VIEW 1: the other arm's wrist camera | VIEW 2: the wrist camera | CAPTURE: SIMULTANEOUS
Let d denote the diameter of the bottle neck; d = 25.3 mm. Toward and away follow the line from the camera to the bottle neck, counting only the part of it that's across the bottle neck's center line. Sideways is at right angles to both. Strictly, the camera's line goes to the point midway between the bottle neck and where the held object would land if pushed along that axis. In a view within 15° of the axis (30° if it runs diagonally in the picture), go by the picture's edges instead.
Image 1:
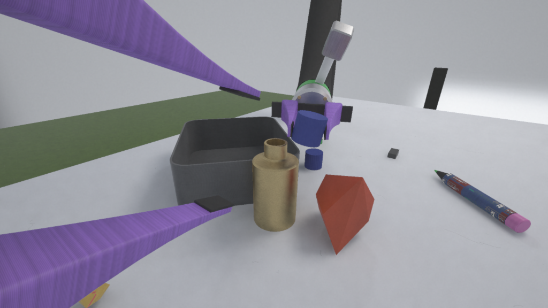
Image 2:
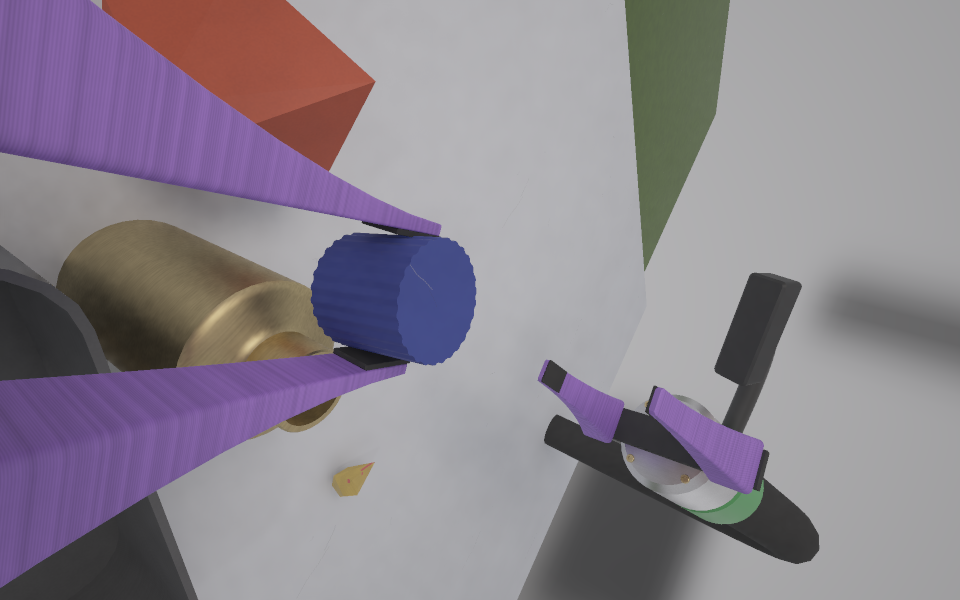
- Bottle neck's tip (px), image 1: [275, 142]
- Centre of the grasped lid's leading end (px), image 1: [305, 141]
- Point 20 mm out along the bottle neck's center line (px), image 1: [276, 124]
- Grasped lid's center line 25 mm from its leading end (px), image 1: [311, 118]
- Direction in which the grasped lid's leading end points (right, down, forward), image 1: [-0.21, 0.89, 0.40]
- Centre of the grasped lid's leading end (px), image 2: [358, 289]
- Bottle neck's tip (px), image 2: [313, 391]
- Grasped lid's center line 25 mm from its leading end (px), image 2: [429, 300]
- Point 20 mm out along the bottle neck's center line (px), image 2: [362, 422]
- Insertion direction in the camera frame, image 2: [-0.82, -0.31, 0.48]
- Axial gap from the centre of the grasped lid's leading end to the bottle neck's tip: 4.8 mm
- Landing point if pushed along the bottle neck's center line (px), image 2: [346, 284]
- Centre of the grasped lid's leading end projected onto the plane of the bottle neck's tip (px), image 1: [305, 145]

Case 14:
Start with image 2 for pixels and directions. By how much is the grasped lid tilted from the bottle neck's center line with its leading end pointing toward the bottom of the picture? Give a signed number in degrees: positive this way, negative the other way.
+9

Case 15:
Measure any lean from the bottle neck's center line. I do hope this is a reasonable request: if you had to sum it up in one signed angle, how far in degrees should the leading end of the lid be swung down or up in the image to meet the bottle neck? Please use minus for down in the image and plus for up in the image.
+9°

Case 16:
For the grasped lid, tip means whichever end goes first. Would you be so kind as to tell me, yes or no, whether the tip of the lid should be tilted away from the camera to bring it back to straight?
No

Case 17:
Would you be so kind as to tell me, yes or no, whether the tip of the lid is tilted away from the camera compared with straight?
Yes
